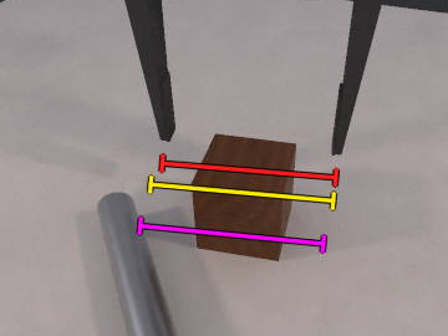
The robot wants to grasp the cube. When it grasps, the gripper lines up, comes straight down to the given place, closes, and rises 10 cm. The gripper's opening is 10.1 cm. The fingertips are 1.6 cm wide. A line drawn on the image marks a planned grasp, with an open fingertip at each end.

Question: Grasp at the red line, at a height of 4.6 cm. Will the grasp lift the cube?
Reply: Yes.
